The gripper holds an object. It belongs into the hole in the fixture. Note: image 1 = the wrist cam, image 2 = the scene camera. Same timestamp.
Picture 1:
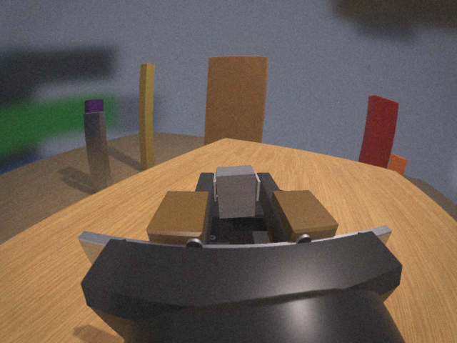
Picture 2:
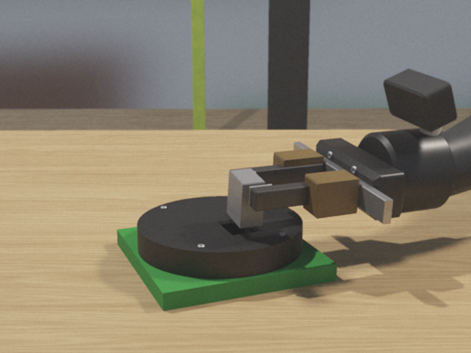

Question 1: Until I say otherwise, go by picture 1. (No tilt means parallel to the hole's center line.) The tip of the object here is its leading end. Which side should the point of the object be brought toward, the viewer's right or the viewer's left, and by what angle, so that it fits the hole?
The viewer's left, 7.3°
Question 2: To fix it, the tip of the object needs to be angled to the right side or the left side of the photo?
It needs to be angled to the left side.
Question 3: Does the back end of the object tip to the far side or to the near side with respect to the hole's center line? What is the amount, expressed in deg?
near side, 1.7 degrees
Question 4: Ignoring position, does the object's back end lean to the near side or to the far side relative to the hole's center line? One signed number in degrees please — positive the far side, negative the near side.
-1.7
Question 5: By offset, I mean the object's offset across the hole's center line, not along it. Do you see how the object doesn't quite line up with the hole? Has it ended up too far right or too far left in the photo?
It's ended up too far left.
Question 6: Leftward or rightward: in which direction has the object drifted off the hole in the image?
Leftward
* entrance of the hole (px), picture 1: [249, 222]
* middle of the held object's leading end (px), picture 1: [236, 211]
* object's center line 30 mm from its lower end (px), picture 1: [235, 173]
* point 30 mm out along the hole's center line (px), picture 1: [255, 186]
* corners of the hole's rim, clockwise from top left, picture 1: [232, 214], [264, 215], [268, 229], [233, 228]
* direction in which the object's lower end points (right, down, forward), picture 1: [0.07, 0.93, 0.35]
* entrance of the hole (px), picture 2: [238, 226]
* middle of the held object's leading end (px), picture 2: [244, 219]
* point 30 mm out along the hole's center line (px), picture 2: [238, 185]
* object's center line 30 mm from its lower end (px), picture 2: [246, 179]
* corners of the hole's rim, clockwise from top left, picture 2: [220, 222], [243, 218], [257, 230], [233, 233]
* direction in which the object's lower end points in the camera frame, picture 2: [-0.05, 0.92, 0.39]
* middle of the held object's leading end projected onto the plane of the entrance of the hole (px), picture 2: [244, 231]
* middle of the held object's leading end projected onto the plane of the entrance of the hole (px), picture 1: [235, 221]
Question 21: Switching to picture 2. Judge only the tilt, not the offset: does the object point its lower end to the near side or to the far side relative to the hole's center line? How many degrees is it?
far side, 6.8 degrees
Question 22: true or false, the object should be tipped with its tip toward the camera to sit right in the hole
true
